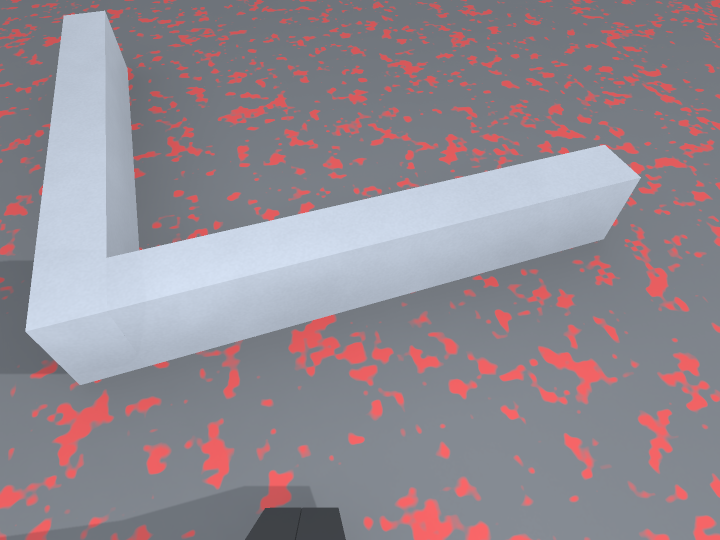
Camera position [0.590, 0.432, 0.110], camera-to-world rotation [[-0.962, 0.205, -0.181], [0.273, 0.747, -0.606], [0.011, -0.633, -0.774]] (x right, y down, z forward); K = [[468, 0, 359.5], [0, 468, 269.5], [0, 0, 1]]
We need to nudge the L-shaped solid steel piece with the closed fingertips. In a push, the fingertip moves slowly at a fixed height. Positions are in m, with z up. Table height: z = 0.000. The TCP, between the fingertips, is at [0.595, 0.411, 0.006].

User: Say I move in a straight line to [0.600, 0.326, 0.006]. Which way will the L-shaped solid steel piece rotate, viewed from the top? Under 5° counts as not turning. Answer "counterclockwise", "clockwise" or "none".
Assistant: none
